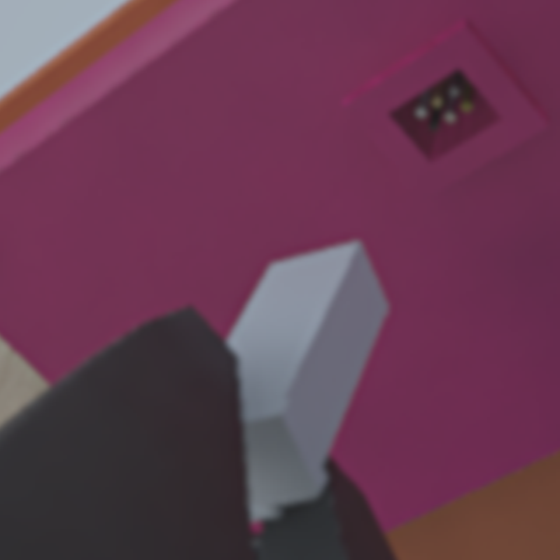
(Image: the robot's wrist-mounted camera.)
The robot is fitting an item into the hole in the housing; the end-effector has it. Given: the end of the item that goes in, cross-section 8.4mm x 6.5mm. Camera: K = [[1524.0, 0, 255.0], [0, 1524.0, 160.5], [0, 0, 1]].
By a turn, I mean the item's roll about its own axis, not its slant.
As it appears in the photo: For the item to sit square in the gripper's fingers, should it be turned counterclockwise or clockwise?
counterclockwise
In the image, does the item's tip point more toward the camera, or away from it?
away
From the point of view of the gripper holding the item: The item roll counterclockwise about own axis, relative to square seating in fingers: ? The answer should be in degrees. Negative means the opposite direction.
-19.0
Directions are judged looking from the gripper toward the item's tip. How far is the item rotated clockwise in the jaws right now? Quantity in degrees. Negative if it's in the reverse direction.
19.0
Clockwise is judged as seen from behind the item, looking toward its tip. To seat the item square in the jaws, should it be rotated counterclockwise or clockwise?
counterclockwise
